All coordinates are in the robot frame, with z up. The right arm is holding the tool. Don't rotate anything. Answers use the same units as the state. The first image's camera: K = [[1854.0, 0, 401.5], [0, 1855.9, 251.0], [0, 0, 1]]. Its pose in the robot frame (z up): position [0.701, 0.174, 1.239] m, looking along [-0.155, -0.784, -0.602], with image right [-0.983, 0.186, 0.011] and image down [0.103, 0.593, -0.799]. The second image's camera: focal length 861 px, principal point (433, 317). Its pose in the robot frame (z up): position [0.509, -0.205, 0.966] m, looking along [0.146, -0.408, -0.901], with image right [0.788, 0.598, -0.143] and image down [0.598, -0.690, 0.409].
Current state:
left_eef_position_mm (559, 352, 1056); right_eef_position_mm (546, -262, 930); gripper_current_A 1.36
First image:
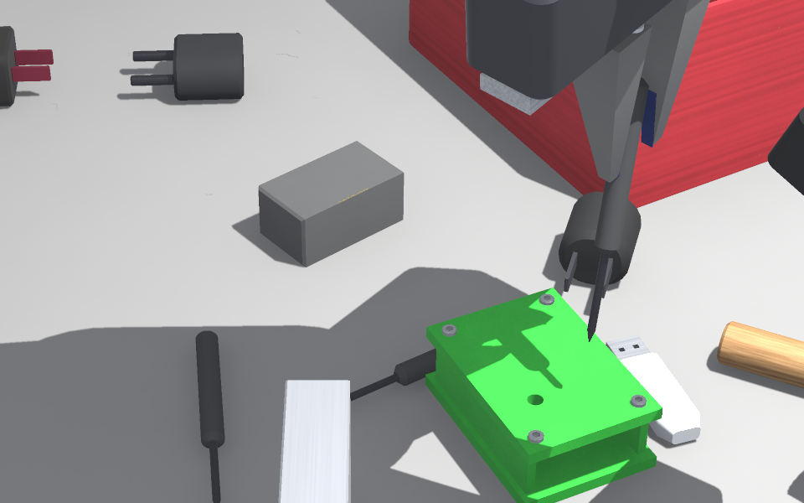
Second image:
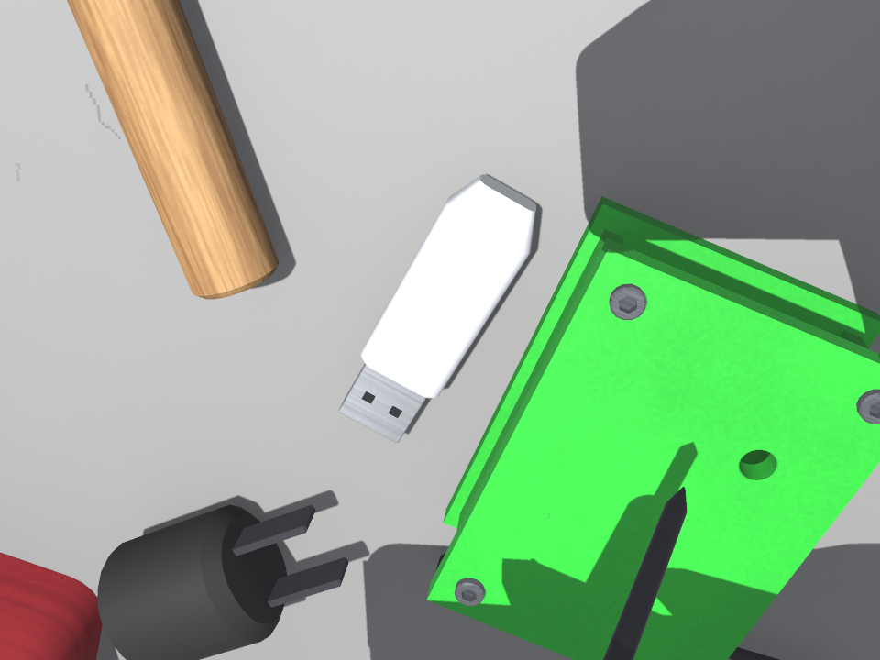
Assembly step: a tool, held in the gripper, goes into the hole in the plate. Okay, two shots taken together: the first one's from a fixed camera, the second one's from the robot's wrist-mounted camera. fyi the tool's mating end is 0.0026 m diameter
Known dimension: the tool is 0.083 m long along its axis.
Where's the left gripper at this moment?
(559, 352, 1056)
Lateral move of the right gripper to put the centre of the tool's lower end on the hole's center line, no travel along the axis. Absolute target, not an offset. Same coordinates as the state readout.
(562, -261, 930)
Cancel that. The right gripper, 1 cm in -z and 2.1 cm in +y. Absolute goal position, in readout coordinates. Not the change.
(546, -241, 920)
